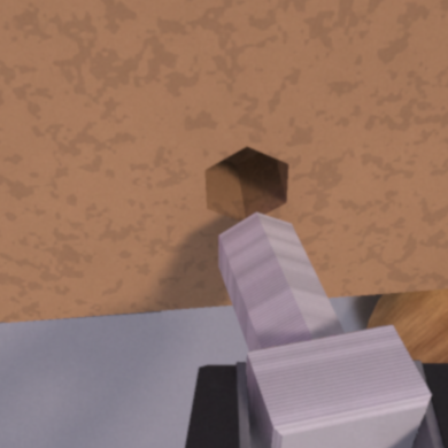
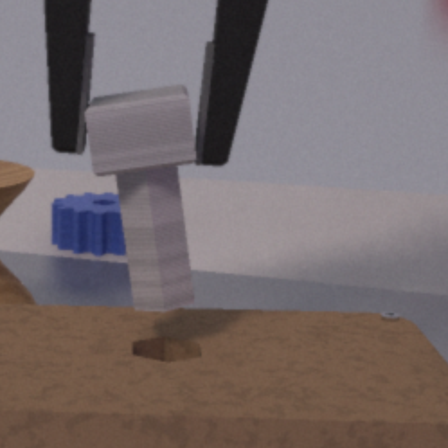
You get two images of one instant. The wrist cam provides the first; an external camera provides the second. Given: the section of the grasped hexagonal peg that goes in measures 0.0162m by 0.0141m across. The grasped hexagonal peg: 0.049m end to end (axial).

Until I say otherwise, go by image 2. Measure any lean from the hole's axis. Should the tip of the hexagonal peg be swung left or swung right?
It should be swung left.

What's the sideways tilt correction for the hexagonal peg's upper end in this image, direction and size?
Right, 9°

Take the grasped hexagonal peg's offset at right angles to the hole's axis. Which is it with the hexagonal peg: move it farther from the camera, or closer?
Move it closer to the camera, 6.8 mm.

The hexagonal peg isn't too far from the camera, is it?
Yes, it is.

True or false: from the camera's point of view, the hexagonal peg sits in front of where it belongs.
False

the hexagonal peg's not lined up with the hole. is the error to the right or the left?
to the left
